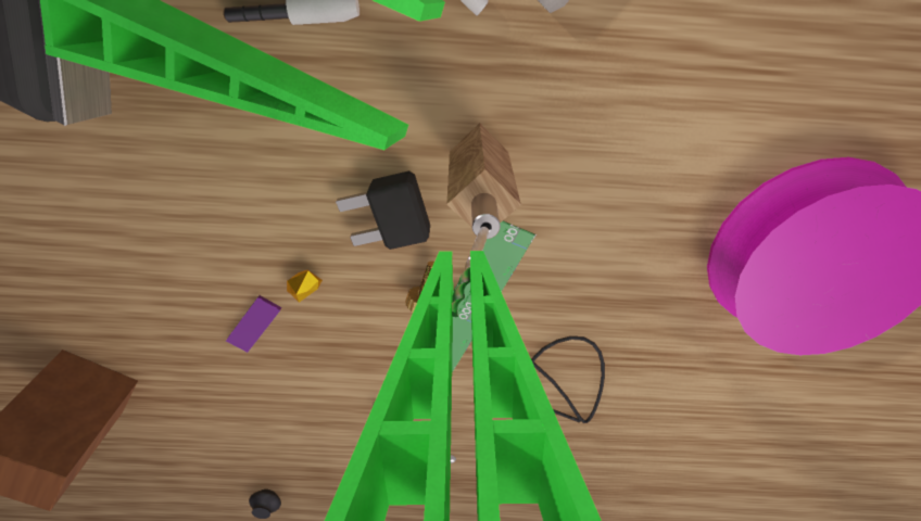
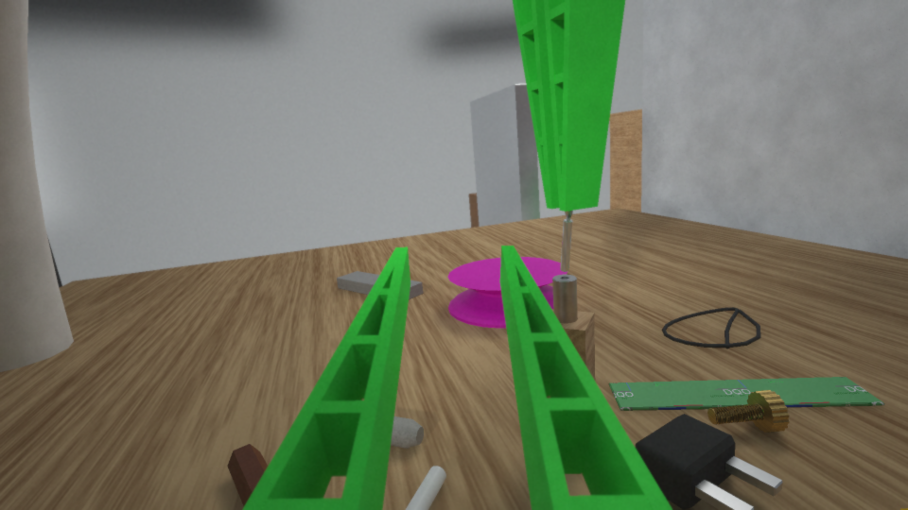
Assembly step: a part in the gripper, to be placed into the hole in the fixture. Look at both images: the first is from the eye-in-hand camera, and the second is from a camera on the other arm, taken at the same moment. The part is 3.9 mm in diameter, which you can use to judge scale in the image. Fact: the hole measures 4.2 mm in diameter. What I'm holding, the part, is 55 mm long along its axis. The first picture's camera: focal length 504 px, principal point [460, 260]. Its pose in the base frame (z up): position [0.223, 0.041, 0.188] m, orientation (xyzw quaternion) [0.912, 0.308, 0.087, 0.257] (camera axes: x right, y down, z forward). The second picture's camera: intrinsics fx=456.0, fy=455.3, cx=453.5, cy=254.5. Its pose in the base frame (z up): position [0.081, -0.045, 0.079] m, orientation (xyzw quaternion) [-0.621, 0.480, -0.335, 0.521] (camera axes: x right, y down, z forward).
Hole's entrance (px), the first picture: [486, 227]
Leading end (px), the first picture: [484, 231]
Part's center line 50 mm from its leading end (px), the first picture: [455, 304]
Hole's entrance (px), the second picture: [564, 277]
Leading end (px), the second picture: [564, 270]
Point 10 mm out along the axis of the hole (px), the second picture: [563, 256]
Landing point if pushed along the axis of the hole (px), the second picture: [564, 278]
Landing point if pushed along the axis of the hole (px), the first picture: [483, 226]

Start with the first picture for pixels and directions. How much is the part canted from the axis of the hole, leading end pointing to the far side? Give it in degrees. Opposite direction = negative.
3

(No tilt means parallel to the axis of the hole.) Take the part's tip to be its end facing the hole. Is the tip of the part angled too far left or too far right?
Too far right

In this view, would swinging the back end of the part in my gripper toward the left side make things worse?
Yes

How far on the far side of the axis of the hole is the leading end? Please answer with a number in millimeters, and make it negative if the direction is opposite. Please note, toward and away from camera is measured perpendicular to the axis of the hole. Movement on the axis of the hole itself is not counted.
-0.5

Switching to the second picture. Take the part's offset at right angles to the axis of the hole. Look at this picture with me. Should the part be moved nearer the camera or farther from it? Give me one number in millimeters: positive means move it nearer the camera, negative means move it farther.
-0.9 mm

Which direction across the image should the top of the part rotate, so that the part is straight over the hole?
Left

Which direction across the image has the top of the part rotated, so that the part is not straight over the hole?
Right
